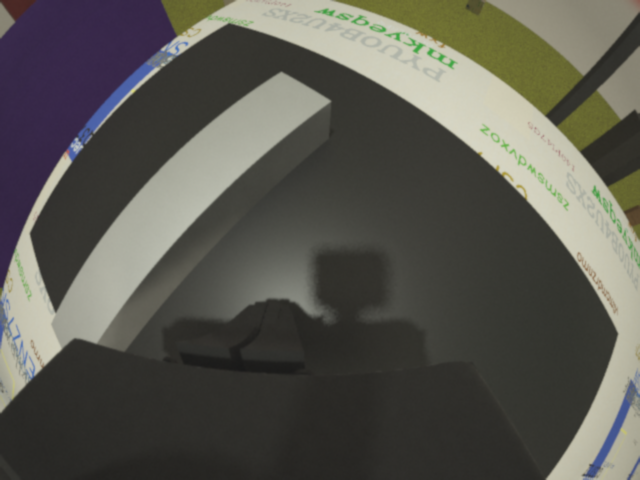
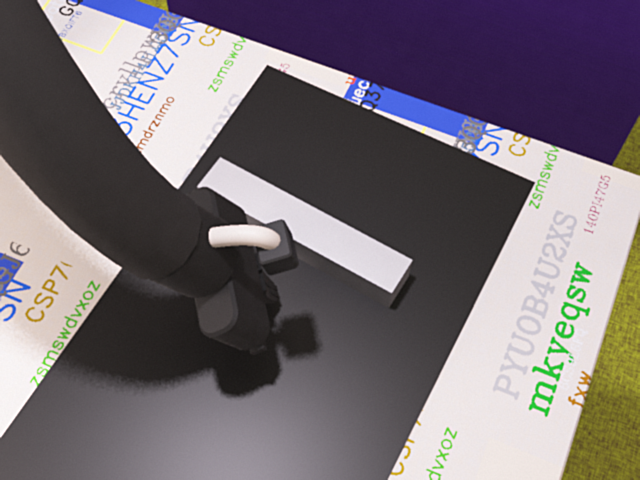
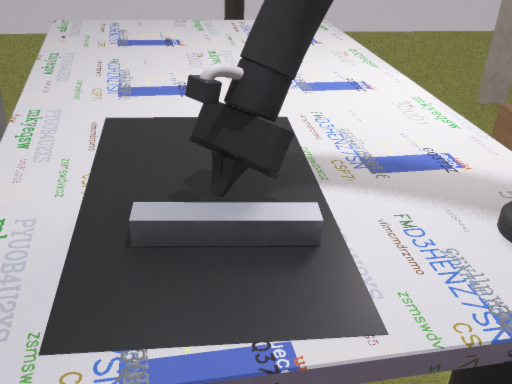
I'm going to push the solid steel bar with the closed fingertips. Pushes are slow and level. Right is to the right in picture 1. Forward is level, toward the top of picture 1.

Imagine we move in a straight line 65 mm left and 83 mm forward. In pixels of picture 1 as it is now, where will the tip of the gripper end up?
[168, 150]

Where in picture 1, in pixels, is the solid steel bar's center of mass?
[168, 228]

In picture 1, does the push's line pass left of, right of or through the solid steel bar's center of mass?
Right of it

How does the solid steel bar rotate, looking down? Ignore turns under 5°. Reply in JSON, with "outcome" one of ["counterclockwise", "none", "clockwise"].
{"outcome": "counterclockwise"}
